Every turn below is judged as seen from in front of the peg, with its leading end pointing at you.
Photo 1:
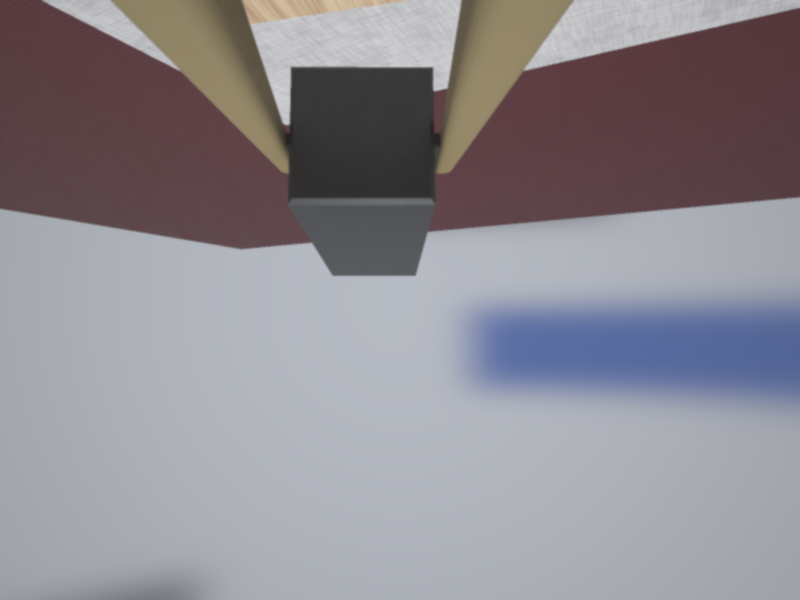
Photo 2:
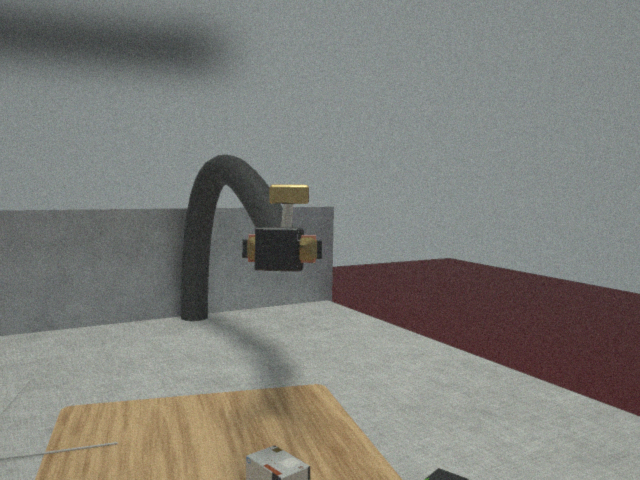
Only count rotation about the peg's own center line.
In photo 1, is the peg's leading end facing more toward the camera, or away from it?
away

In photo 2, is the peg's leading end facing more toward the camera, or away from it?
toward
